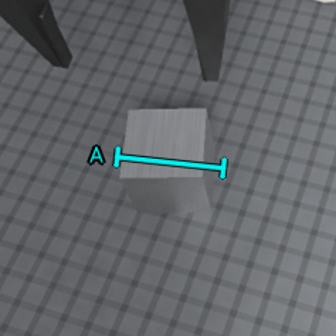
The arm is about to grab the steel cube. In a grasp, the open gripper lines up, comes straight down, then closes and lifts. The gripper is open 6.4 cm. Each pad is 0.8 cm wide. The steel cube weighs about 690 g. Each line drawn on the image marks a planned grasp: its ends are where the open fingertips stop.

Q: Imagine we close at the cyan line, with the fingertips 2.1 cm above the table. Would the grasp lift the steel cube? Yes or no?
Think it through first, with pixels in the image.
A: Open fingertips: (117, 157) and (223, 168)
Way in: clear.
The fingers overlap it by 2.4 cm from their tips.
Width at the pads: 4.5 cm
Once gripped, the pads press on it about 5° from head-on.
Weight: about 690 g
Center of mass: (171, 162), 0.1 cm horizontally from the middle of where it's gripped
The pads can hold that.
Answer: Yes
